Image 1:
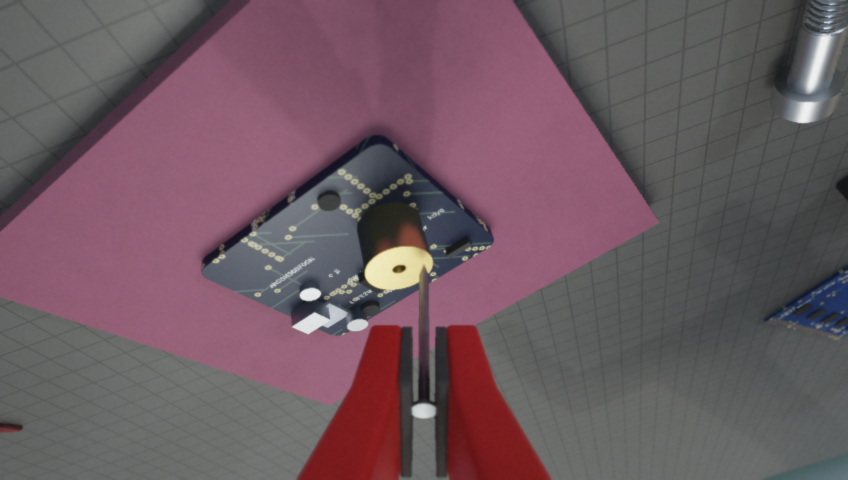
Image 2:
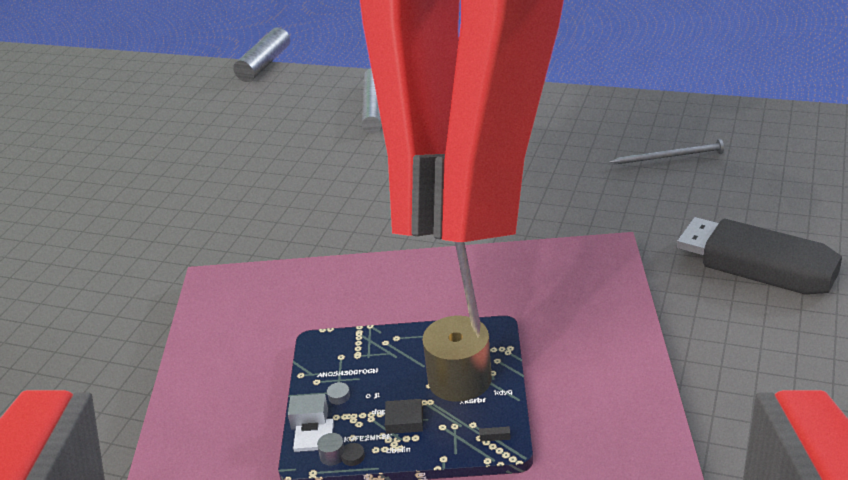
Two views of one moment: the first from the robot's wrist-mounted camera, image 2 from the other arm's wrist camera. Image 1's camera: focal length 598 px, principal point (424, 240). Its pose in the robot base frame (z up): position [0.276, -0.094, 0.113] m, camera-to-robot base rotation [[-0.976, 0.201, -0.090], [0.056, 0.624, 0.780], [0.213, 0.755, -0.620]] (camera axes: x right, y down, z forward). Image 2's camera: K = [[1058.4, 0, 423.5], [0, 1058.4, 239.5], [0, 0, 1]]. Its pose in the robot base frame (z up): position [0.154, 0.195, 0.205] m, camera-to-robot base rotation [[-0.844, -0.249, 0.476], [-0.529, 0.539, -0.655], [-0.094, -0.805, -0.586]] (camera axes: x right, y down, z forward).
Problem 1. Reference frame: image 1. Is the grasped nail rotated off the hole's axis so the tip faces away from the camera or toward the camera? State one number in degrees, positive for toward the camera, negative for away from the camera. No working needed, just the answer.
-9
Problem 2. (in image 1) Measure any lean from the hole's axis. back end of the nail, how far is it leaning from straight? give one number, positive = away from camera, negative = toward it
-9°
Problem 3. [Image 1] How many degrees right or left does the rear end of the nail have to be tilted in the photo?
11° right.
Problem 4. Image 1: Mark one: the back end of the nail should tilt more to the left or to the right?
right
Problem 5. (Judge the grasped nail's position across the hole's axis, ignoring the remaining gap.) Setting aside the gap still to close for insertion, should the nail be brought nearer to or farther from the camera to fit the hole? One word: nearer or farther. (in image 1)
farther
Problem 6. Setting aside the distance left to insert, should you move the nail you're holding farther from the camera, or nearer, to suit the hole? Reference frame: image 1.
Farther
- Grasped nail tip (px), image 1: (424, 264)
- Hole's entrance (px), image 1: (399, 269)
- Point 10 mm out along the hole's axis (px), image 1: (407, 302)
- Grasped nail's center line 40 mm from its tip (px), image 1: (424, 410)
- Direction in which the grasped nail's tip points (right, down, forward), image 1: [0.00, -0.69, 0.72]
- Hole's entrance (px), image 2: (455, 337)
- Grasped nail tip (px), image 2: (478, 337)
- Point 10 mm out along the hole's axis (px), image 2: (452, 307)
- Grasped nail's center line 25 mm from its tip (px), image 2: (460, 248)
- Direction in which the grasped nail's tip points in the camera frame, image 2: [0.19, 0.90, 0.38]
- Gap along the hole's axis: 1.2 mm
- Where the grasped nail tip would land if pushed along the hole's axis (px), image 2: (478, 340)
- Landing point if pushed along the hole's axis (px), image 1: (422, 260)
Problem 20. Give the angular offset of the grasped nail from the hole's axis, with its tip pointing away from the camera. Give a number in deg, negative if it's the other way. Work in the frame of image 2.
-13
